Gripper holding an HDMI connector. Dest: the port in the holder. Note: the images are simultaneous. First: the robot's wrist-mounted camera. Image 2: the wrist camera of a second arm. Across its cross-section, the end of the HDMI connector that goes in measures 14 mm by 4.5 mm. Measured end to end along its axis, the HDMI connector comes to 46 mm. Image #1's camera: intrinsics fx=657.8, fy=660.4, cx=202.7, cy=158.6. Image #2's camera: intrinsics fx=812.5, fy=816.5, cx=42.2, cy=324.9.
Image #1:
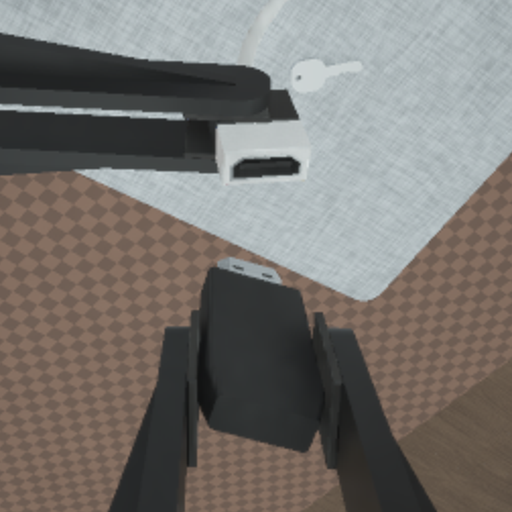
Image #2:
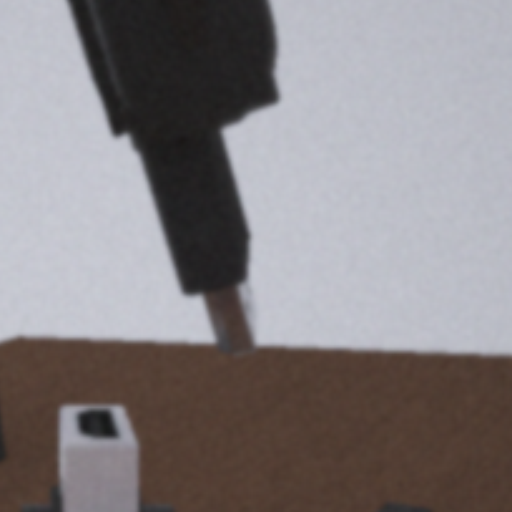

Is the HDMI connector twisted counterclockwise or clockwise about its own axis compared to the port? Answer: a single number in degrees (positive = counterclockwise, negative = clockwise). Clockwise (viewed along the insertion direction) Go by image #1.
-16

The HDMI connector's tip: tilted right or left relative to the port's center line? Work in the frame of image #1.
Right

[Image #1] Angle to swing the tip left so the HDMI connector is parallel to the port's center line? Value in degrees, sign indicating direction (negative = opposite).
3

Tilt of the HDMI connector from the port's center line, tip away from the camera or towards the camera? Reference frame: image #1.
Away

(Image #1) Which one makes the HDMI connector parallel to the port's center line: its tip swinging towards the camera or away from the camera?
Towards

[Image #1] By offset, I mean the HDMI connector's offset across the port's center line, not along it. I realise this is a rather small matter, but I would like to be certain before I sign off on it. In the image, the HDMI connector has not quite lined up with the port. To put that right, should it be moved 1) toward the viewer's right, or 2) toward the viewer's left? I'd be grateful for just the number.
1

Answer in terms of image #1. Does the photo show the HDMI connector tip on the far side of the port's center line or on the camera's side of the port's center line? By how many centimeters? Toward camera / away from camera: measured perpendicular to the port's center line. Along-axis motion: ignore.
Far side, 1.5 cm

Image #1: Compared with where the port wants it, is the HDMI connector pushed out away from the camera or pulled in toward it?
Pushed out
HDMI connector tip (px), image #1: (248, 271)
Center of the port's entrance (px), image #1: (266, 167)
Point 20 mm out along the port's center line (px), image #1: (288, 232)
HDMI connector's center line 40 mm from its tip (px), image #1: (260, 395)
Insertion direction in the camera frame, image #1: [-0.12, -0.60, 0.79]
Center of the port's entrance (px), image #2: (96, 423)
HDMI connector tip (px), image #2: (238, 332)
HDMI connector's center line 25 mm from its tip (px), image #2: (182, 138)
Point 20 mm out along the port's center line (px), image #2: (98, 272)
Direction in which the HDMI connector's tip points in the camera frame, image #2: [0.33, 0.90, 0.28]
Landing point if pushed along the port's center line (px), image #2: (235, 434)
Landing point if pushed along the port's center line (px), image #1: (238, 229)

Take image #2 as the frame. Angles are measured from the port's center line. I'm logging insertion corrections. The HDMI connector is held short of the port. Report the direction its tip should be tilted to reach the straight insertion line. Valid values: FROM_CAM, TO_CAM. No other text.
TO_CAM

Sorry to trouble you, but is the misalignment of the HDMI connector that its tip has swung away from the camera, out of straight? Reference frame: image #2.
Yes

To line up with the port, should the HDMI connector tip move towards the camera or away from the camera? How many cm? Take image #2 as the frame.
Away, 0.3 cm

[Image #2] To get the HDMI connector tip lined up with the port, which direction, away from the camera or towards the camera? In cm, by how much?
Away, 0.3 cm
